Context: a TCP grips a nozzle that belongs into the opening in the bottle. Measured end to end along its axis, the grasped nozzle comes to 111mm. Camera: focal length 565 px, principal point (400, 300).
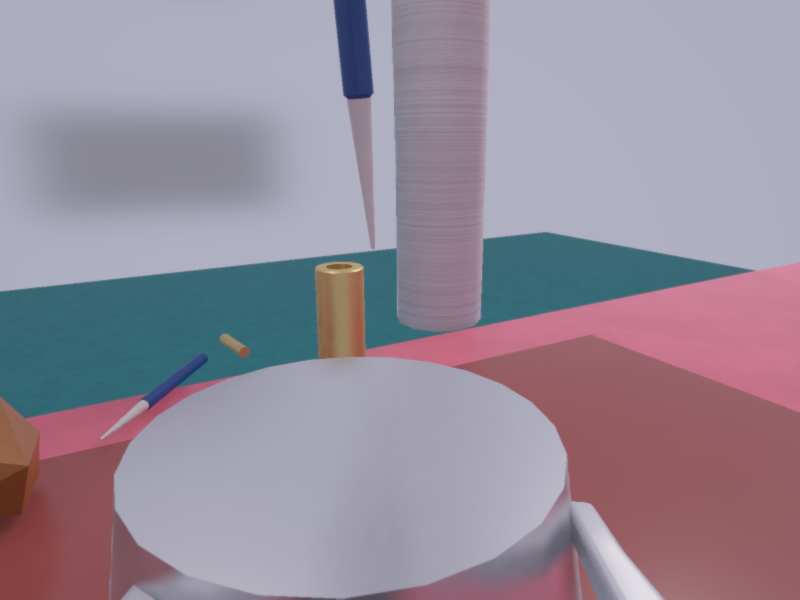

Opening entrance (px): (339, 266)
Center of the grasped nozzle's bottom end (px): (373, 248)
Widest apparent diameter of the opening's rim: 27 px
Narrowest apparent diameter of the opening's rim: 6 px
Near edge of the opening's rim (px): (338, 269)
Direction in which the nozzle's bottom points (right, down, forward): [0.07, 0.93, 0.37]
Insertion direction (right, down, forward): [0.00, 0.96, 0.27]
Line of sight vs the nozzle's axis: 74 deg
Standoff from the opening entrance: 5.8 mm
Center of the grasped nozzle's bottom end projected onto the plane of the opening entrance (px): (373, 269)
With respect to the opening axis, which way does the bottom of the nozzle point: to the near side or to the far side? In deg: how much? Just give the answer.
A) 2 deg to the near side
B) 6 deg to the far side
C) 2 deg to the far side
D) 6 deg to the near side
B
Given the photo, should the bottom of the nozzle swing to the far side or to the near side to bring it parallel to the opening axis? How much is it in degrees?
6 deg to the near side
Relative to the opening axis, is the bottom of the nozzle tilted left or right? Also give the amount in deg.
4 deg right
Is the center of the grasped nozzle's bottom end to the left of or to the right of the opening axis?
Right
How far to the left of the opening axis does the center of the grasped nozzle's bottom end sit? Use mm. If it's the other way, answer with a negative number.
-9.4
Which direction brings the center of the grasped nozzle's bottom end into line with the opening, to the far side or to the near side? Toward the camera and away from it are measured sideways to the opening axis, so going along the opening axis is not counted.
Far side
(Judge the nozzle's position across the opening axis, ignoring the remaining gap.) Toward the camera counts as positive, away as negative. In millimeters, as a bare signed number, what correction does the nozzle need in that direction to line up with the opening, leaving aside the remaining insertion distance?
-5.1
